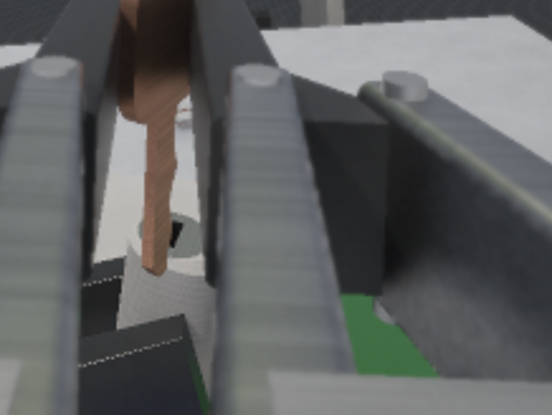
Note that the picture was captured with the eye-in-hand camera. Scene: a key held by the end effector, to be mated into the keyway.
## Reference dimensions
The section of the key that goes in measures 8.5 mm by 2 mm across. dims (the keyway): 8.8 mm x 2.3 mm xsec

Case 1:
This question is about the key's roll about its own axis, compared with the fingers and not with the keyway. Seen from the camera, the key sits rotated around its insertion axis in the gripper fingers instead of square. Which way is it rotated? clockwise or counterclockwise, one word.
clockwise
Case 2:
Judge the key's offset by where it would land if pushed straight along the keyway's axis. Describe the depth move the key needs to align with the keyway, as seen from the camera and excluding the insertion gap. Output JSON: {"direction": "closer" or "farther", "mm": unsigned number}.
{"direction": "farther", "mm": 23.2}
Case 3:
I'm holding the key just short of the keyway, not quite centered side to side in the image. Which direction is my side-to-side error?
Leftward.
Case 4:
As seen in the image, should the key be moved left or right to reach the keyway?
Right
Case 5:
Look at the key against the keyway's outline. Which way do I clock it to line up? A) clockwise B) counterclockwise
B
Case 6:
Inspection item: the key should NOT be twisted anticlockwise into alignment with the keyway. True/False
False
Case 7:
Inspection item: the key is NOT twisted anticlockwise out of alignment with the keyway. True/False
True
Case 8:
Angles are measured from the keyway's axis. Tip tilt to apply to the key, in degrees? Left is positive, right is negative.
+6°
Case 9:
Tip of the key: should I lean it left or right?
Left.
